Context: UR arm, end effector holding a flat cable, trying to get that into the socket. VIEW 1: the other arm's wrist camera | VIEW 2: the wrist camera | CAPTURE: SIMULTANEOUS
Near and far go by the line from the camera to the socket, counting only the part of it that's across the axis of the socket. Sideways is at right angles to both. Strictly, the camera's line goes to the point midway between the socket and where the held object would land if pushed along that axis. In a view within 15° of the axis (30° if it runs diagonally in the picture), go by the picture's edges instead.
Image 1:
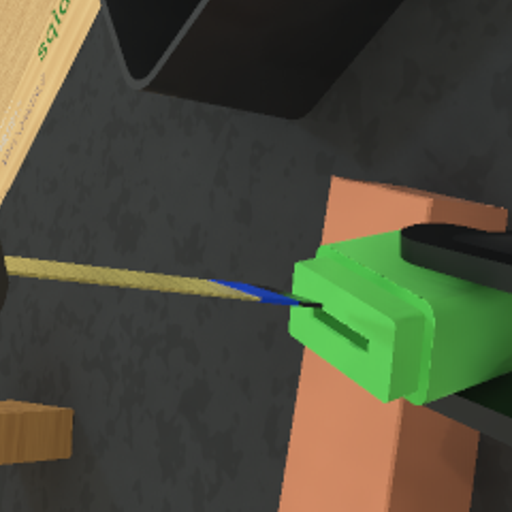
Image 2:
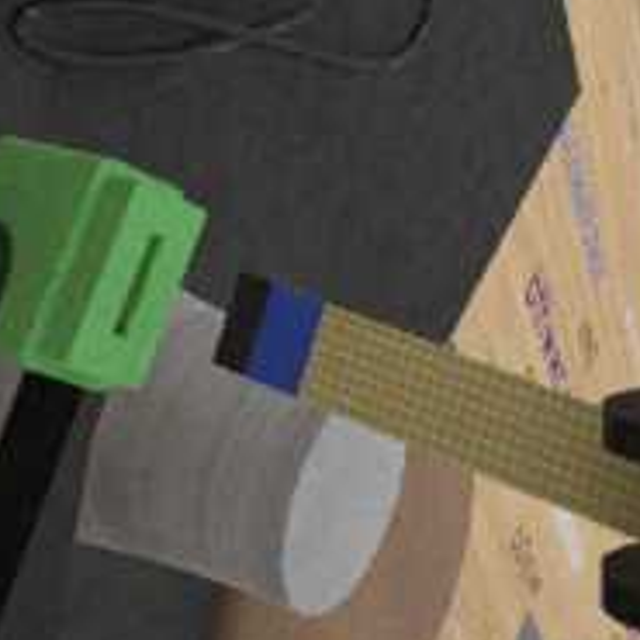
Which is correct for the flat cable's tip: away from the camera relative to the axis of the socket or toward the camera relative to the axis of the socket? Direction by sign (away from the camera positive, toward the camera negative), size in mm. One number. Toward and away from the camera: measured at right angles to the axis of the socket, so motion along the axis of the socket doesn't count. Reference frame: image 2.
5.6
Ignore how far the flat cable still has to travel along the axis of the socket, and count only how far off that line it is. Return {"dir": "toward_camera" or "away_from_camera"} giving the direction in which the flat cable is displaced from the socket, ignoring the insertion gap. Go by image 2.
{"dir": "away_from_camera"}
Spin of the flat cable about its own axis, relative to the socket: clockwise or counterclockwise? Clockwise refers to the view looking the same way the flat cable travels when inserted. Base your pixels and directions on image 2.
Counterclockwise
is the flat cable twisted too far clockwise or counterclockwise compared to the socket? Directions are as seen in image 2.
counterclockwise
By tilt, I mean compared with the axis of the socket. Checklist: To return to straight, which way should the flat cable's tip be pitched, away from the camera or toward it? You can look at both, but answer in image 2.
The tip should be pitched 16.8° away from the camera.
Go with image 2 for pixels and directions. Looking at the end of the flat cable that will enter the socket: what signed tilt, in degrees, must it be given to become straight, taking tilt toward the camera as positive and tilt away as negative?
-16.8°
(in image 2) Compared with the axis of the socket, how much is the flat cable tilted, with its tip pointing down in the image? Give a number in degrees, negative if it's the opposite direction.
-3.7
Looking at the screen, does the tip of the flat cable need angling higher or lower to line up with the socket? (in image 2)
Lower
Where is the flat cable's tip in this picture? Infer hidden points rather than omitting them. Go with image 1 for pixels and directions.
[294, 297]
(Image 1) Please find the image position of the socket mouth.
[338, 328]
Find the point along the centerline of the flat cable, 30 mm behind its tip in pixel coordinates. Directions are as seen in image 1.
[83, 273]
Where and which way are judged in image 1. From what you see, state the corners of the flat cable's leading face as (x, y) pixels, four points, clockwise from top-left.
[268, 286], [323, 303], [322, 308], [267, 291]
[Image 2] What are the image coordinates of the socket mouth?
[139, 285]
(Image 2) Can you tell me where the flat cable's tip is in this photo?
[227, 317]
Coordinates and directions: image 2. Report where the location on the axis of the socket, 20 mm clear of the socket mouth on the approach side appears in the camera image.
[279, 328]
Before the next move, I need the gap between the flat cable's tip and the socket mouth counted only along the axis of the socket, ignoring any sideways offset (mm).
7.7 mm
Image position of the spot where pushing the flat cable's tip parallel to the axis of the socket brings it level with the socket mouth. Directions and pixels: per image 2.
[176, 301]
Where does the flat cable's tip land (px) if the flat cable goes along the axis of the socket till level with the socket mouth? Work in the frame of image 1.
[342, 285]
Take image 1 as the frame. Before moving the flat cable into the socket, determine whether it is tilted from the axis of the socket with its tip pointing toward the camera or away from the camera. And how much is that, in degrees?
Away, 11.5 degrees
